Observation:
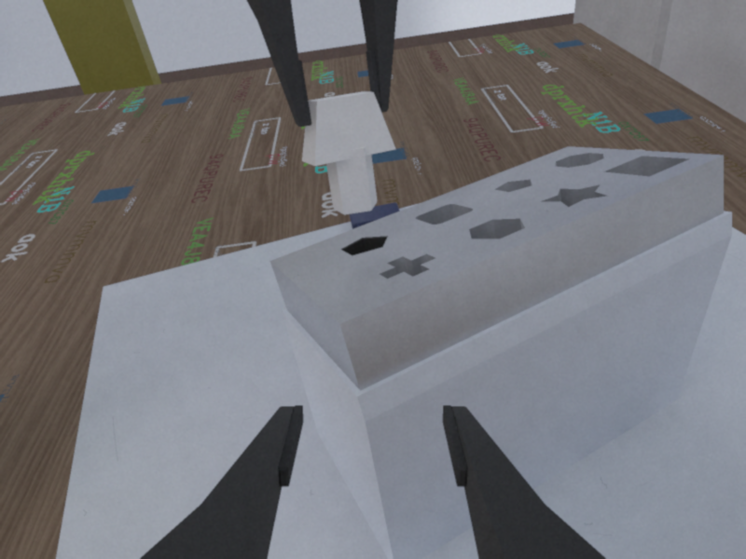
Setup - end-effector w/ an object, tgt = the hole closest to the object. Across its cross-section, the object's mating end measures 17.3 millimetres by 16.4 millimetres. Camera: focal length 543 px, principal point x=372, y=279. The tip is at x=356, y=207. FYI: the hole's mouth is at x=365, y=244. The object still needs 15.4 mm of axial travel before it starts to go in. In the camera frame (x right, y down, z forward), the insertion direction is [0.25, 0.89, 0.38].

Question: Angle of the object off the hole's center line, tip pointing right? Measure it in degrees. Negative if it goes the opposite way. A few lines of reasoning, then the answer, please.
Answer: Tip at x=356, y=207
30 mm back along its center line: x=345, y=128
If it were straight, that would be at x=334, y=130
The difference has a component of 10.2 px right
At about 2.75 px/mm, that's 10.2 / 2.75 = 3.7 mm
Its back end leans asin(3.7 / 30) = 7° that way, so its tip points left
=> -7

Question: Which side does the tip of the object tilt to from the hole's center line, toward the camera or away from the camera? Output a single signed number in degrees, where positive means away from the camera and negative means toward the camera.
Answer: 1

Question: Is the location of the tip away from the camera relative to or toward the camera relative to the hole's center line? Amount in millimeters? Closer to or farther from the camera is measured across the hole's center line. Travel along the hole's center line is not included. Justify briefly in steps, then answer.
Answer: Tip at x=356, y=207, hole at x=365, y=244
Gap along the axis ≈ 15.4 mm
Pushed straight in, it lands at x=366, y=244
Its miss has a component of 0.1 px away from the camera
Scale that way ≈ 0.8 px/mm
Offset = 0.1 / 0.8 = 0.1 mm
=> Away, 0.1 mm
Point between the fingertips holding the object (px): x=343, y=118
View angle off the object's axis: 75°
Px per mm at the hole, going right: 2.5
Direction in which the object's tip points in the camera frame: [0.12, 0.91, 0.39]
